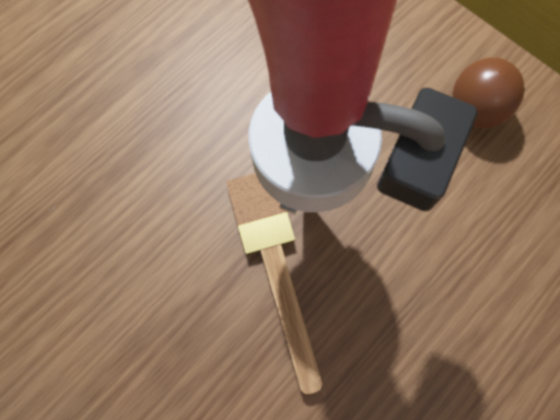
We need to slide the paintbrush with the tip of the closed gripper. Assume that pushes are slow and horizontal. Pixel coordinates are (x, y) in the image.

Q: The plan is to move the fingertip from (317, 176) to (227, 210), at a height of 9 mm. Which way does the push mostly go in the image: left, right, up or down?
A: left

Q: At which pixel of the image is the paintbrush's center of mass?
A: (273, 256)

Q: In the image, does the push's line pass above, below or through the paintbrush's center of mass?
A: Above it

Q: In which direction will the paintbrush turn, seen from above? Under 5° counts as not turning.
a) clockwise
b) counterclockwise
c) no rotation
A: b
